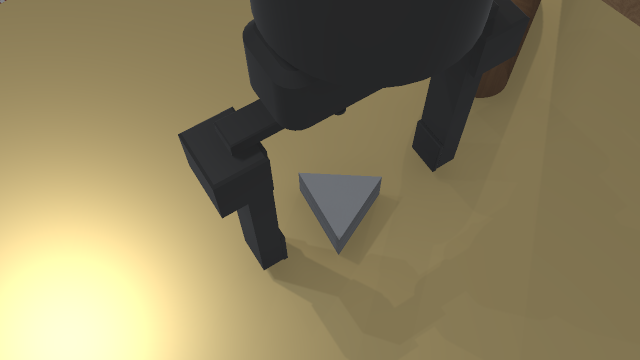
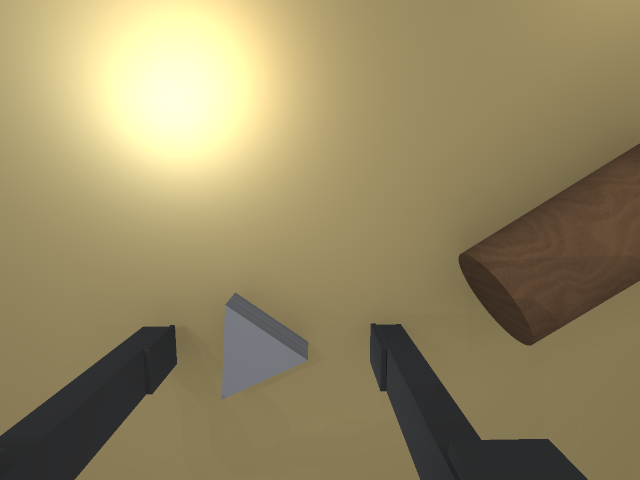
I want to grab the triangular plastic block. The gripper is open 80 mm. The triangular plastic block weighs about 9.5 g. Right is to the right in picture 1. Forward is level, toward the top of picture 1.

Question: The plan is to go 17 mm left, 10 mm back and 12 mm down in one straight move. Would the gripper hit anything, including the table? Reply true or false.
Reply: true
